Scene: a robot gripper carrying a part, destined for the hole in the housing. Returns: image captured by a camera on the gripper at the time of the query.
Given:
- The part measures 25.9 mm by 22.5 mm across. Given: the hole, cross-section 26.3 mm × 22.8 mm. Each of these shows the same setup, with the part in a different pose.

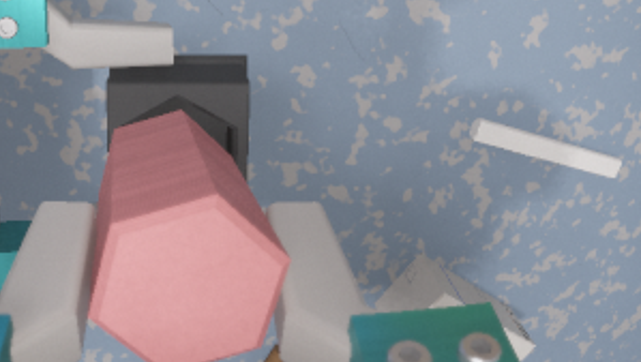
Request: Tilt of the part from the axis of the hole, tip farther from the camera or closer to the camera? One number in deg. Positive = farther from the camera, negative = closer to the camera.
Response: 4
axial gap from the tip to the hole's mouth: 12.5 mm

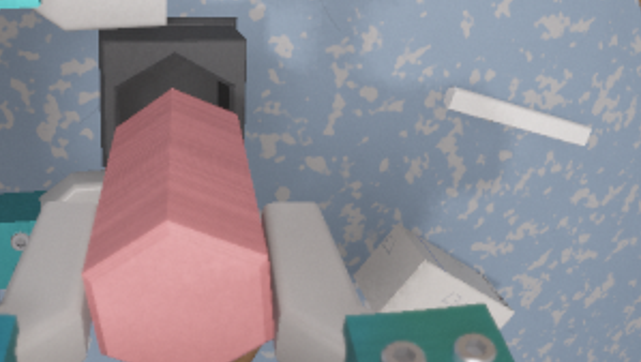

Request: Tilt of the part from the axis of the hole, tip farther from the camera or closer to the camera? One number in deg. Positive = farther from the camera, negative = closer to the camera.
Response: -3
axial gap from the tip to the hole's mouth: 13.1 mm
